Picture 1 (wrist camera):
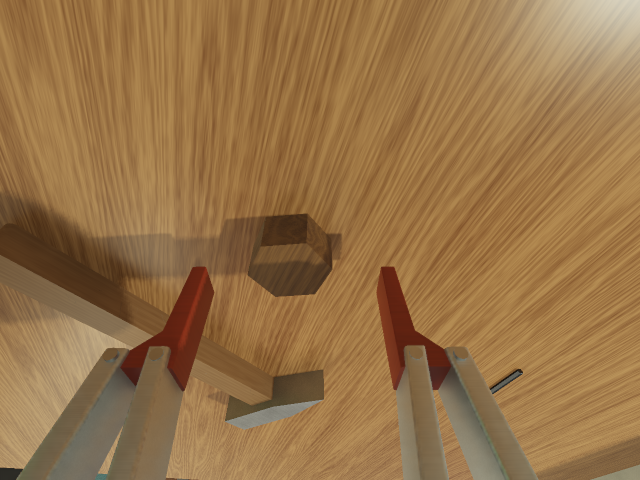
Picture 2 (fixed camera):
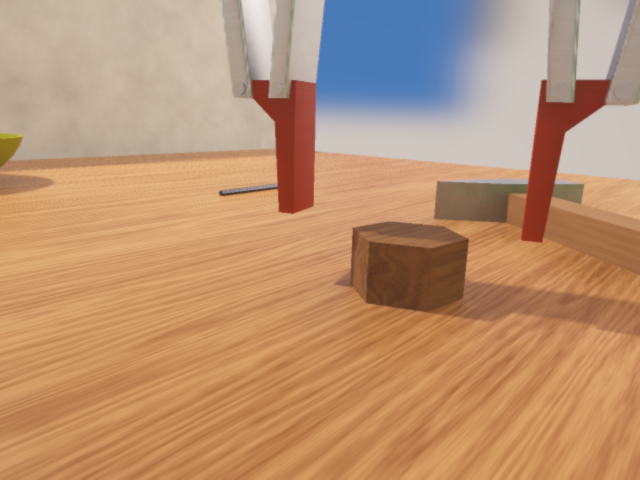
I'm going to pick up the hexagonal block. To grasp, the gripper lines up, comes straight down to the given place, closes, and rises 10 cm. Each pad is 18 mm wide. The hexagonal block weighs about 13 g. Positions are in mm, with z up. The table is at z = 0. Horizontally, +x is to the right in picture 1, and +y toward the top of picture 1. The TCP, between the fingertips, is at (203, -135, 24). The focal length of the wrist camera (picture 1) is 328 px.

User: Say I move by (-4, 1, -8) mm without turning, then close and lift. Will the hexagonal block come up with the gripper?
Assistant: Yes.

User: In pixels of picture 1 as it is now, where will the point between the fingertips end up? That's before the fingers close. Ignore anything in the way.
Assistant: (287, 265)

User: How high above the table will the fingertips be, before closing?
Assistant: 16 mm

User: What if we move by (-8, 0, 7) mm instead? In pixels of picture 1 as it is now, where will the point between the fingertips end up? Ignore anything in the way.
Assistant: (275, 292)

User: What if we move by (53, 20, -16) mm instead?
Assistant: (412, 222)

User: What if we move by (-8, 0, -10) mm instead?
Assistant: (278, 264)

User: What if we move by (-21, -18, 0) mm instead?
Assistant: (253, 305)

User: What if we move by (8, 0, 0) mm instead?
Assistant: (313, 280)

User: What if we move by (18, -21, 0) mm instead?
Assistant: (334, 308)
